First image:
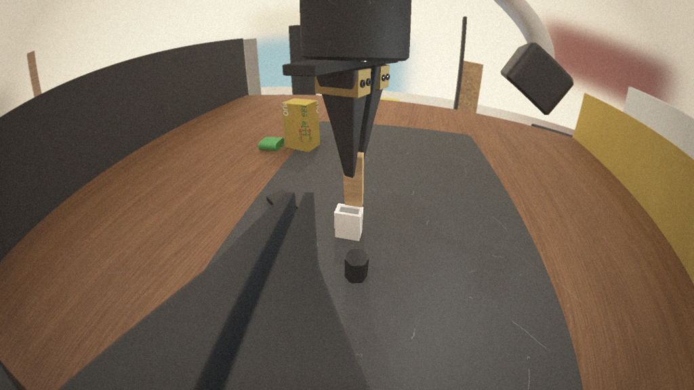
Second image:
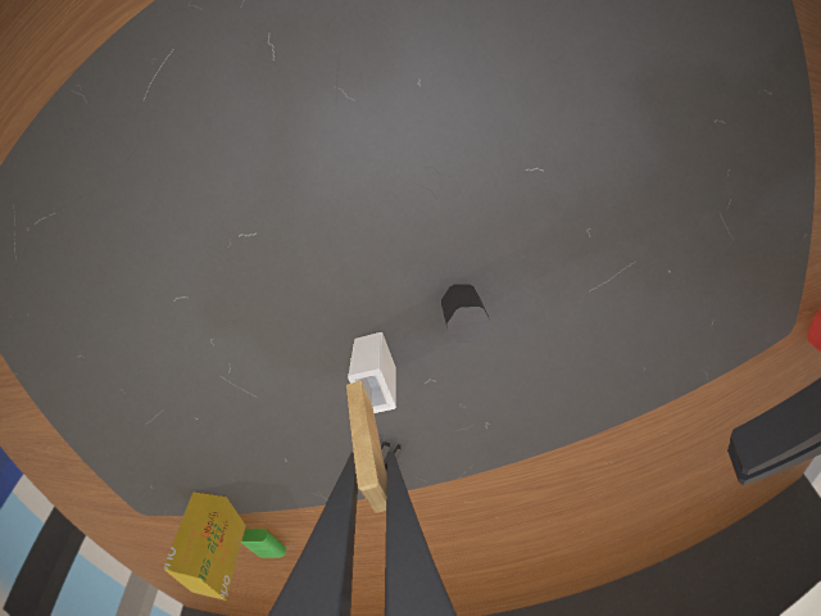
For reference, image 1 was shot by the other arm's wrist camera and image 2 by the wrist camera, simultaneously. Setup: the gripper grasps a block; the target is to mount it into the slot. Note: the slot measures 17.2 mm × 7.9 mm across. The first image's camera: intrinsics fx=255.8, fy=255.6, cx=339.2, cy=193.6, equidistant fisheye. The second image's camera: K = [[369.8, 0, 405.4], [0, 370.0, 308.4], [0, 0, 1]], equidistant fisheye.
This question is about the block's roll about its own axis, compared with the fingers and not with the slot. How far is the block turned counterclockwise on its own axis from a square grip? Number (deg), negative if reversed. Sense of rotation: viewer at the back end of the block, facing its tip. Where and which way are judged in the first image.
16
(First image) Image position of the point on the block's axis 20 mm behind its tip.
(353, 188)
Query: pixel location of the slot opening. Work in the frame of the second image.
(372, 393)
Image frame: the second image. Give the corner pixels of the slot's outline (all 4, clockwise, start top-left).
(357, 380), (374, 377), (387, 405), (370, 408)
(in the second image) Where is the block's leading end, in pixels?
(359, 394)
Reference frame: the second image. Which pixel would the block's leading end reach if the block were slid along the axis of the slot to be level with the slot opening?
(360, 389)
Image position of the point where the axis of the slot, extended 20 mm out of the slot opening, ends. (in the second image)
(370, 425)
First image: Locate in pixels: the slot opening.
(349, 209)
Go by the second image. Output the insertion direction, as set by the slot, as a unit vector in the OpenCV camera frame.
[-0.02, -0.47, 0.88]
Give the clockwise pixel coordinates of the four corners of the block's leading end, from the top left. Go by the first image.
(347, 201), (362, 203), (361, 207), (345, 205)
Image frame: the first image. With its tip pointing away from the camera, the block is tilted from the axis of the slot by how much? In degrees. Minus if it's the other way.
10
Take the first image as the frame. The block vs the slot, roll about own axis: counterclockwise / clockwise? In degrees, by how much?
0°
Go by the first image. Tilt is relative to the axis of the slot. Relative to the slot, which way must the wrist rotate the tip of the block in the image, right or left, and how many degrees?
Left, 2 degrees
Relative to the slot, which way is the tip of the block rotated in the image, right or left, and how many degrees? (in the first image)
Right, 2 degrees
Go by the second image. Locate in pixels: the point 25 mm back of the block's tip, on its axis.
(365, 434)
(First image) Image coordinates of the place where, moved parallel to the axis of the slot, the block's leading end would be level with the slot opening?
(353, 207)
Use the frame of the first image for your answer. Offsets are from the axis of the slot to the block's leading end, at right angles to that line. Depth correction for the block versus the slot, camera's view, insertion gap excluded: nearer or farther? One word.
nearer
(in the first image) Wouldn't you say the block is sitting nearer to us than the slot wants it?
No
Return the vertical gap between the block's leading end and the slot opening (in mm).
3.4
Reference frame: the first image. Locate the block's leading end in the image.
(354, 204)
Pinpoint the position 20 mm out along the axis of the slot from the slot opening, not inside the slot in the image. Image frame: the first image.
(349, 191)
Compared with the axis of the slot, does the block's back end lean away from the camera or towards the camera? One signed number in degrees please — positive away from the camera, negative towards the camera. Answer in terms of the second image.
-4
